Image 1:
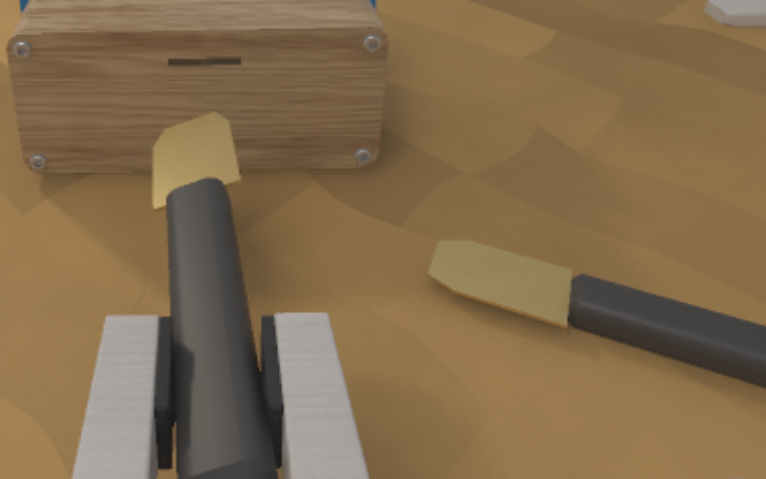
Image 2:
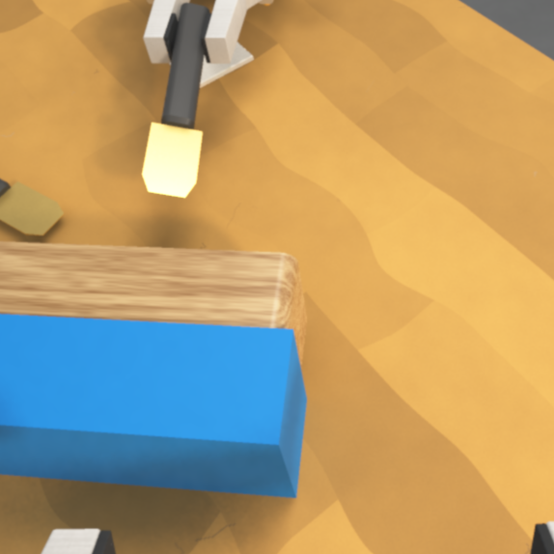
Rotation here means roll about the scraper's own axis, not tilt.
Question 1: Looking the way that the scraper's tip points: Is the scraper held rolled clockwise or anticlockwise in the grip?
Anticlockwise

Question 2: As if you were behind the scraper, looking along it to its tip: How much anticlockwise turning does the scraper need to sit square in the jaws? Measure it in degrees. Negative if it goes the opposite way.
-19

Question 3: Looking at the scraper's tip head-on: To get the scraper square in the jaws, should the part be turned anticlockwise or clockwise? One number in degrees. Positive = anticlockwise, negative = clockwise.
19
